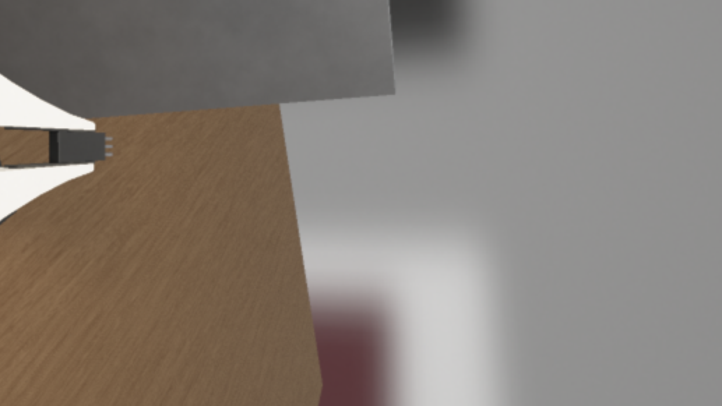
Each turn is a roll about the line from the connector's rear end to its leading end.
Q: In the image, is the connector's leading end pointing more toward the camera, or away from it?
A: Away
